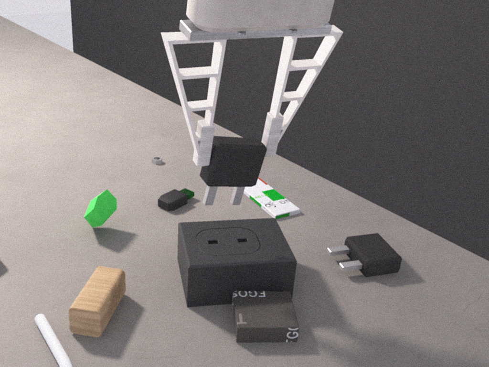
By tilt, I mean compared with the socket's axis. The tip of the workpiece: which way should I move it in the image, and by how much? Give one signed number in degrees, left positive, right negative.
-11°

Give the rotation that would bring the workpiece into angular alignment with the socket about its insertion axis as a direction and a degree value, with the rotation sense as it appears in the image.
clockwise 15 deg

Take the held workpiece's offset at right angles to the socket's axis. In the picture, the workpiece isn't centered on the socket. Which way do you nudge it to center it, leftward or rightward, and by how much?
Rightward, 6.5 mm

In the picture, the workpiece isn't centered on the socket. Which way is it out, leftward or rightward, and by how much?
Leftward, 6.5 mm
